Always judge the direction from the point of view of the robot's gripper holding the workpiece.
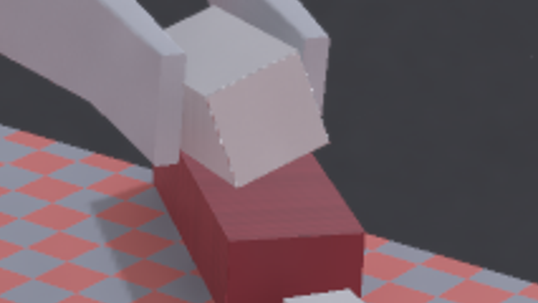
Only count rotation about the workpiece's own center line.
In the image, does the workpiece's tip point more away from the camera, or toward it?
toward
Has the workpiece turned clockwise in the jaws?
yes
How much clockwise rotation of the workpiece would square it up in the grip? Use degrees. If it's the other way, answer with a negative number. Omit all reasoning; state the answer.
-19.6
